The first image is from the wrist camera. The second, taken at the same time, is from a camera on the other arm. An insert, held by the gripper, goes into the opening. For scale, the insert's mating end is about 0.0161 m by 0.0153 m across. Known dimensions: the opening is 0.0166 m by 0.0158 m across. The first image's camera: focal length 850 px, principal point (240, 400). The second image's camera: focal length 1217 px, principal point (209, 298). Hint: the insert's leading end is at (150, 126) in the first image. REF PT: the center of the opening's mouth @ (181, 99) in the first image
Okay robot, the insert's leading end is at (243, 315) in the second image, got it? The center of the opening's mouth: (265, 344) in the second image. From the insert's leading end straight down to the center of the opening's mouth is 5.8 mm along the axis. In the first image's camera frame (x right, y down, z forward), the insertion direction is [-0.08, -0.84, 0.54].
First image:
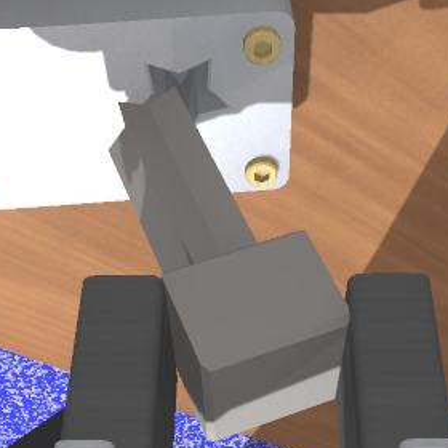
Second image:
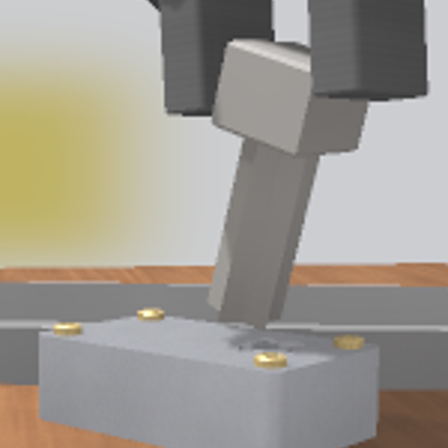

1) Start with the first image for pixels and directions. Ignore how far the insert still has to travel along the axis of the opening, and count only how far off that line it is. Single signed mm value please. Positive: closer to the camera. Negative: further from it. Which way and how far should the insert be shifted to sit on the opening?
0.7
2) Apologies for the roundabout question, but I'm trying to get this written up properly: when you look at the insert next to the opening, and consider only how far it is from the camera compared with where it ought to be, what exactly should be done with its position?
Move it closer to the camera
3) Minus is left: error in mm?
-5.6 mm
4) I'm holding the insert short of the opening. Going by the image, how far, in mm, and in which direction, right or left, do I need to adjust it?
5.6 mm, right
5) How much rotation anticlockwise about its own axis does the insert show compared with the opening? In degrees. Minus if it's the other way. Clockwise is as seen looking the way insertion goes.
0
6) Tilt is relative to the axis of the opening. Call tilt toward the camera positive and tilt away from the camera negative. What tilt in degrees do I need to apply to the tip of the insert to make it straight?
-2°
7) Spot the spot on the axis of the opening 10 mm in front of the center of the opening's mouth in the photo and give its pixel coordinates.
(184, 138)
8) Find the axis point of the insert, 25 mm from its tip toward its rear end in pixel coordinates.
(200, 229)
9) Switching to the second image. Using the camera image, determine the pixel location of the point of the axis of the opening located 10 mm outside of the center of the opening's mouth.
(266, 297)
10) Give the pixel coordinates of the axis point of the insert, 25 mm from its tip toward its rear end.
(268, 204)
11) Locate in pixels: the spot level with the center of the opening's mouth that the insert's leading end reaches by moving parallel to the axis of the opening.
(242, 342)
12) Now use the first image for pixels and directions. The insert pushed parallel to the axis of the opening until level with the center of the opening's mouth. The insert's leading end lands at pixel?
(149, 104)
